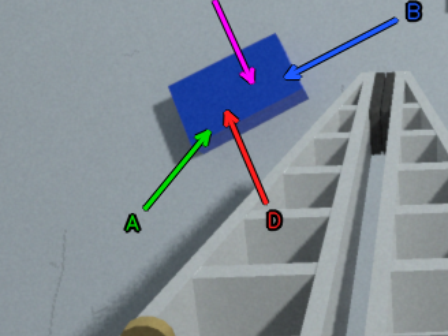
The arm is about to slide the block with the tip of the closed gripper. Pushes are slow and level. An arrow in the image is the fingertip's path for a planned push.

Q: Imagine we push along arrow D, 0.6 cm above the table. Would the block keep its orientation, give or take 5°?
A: No.
